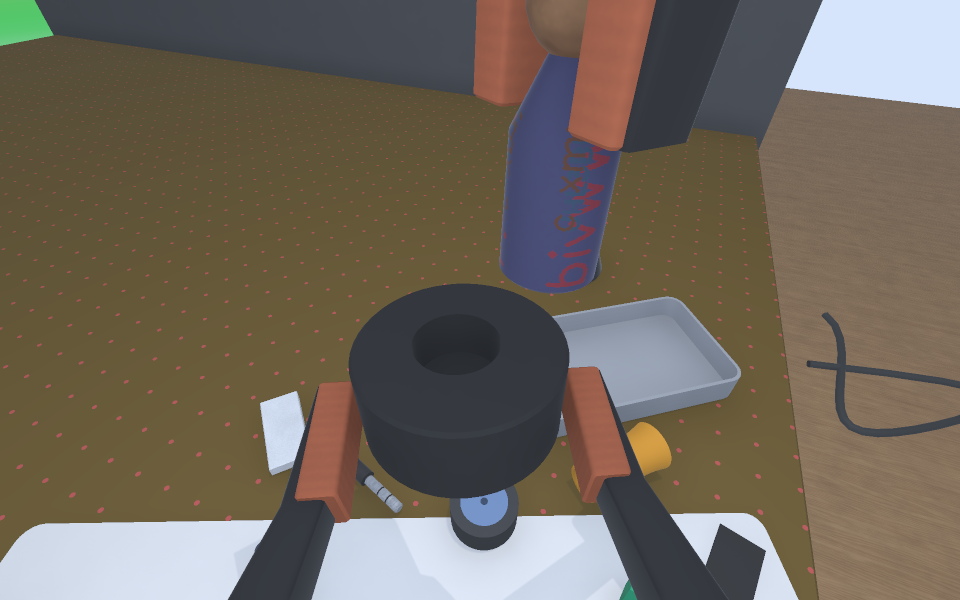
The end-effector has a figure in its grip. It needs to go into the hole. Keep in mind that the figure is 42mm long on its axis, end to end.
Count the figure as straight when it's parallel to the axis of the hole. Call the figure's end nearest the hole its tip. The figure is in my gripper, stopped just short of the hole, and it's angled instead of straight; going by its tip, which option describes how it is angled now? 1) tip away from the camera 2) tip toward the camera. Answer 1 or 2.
2
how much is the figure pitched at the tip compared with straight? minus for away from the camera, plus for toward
+2°
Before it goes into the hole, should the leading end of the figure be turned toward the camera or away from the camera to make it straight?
away
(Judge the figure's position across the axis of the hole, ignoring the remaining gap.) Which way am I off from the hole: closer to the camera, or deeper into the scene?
Closer to the camera.
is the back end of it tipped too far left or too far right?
right
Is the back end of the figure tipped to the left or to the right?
right
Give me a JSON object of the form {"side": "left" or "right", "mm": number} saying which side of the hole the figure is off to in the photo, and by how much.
{"side": "right", "mm": 16.1}
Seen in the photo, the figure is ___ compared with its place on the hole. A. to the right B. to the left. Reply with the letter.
A
